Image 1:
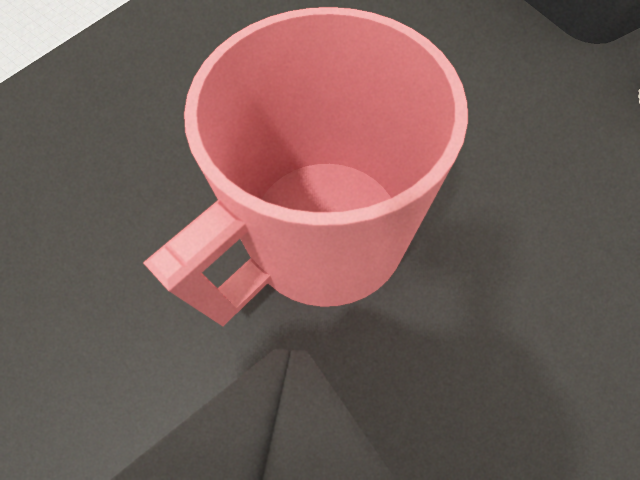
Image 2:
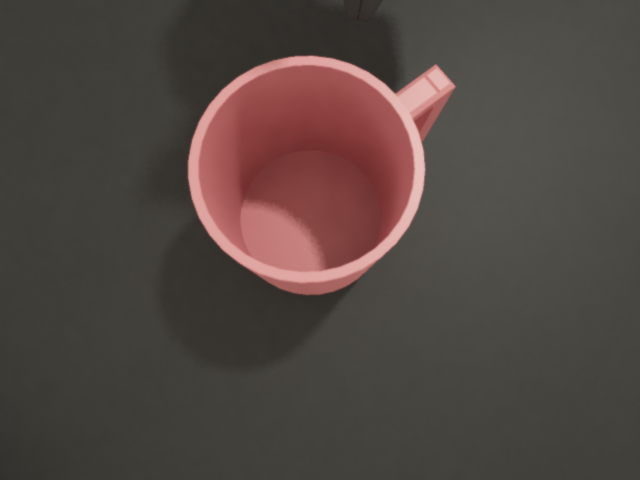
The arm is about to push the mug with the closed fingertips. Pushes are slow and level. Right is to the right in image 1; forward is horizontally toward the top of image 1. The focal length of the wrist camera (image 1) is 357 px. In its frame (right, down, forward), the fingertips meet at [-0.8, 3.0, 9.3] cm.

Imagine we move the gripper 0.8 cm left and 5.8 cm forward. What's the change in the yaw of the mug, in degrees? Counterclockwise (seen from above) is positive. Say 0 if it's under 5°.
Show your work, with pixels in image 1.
The push goes from [291, 356] to [271, 171].
In image 1, it goes mostly up.
The center of mass is at [316, 199]. Projected to the push's height, it's at [313, 148].
The push's line passes left of the center of mass.
Pushing up, left of the center of mass, turns it clockwise.
Answer: -13

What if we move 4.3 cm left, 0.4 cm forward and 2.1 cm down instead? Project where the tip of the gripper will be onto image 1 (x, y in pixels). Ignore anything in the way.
[163, 350]
